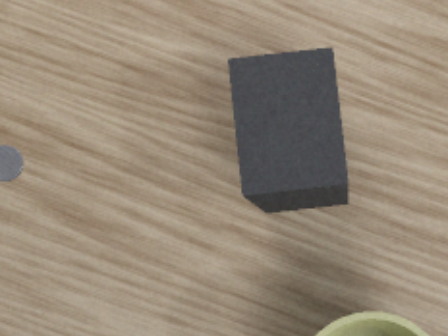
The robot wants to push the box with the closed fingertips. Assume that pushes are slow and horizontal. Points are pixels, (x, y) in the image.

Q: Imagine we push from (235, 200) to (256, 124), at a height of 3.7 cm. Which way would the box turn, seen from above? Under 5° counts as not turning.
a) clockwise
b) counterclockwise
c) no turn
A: a
